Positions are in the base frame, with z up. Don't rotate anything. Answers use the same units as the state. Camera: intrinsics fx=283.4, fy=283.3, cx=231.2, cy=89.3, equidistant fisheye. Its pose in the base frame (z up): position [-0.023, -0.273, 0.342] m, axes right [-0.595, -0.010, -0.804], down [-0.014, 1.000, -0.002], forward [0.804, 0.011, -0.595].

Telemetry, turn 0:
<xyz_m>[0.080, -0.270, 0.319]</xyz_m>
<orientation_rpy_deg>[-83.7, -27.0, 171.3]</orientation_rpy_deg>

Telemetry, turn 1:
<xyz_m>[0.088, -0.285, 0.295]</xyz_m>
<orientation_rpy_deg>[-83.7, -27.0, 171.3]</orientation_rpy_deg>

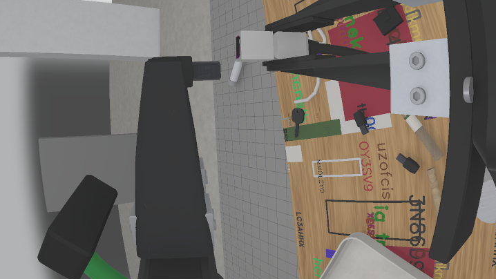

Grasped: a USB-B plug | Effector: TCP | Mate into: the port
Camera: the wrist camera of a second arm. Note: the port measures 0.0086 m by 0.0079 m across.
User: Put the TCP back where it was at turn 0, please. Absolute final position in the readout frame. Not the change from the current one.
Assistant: [0.080, -0.270, 0.319]
